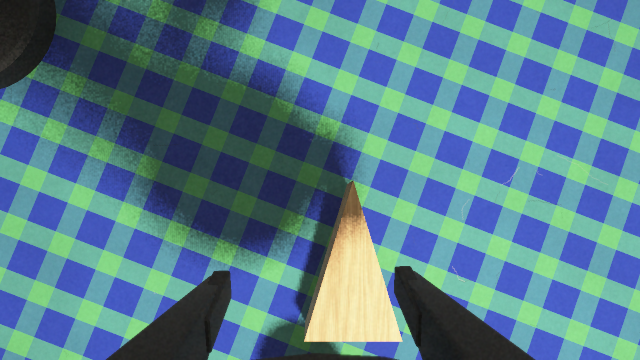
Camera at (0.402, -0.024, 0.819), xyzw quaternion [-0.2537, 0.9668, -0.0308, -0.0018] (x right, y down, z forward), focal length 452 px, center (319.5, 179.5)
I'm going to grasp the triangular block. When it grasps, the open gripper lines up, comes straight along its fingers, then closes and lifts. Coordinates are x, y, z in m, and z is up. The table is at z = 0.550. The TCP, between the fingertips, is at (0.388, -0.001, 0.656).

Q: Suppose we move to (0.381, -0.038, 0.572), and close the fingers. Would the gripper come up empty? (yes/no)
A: no
